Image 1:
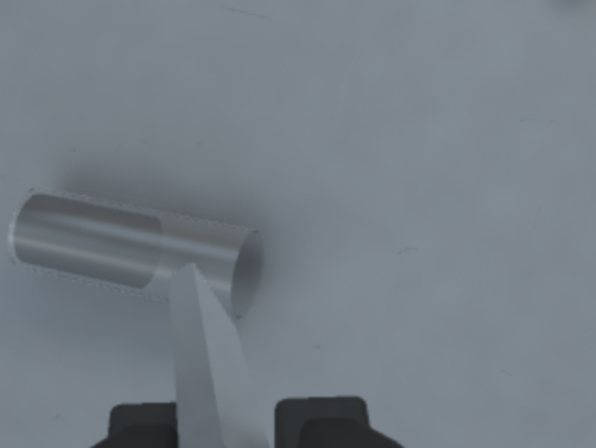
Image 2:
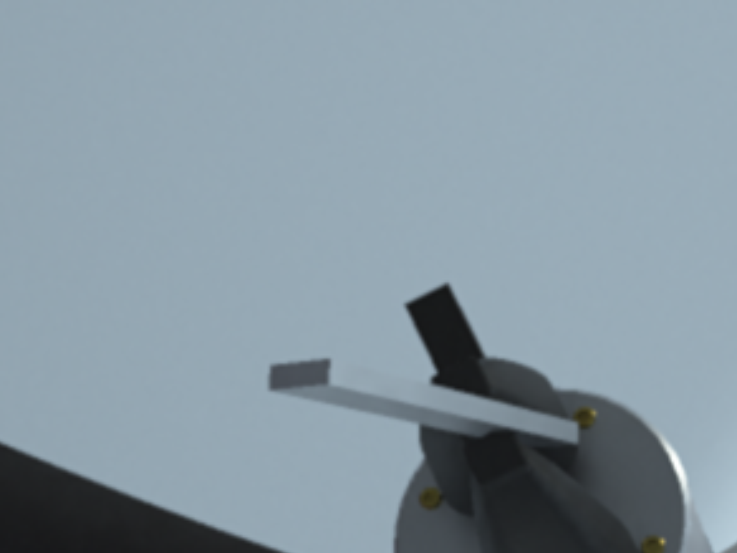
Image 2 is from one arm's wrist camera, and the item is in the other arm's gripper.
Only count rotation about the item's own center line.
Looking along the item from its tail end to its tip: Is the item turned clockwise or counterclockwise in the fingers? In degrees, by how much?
counterclockwise, 32 deg

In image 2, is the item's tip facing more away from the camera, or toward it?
toward

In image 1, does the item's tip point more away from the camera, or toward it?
away

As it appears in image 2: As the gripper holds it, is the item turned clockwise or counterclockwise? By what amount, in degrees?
clockwise, 32 deg

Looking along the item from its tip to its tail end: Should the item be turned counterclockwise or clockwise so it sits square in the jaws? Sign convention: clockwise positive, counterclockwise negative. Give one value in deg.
-32

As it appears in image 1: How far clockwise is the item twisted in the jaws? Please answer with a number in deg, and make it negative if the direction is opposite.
-32
